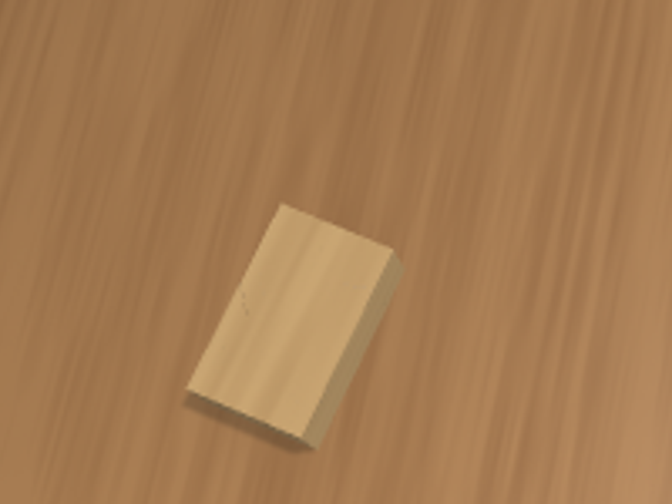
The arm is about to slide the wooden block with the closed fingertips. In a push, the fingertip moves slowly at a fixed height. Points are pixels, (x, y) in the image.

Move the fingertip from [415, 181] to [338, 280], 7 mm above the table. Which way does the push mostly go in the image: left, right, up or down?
down

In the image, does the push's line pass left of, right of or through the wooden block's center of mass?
Through it

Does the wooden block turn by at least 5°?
No.
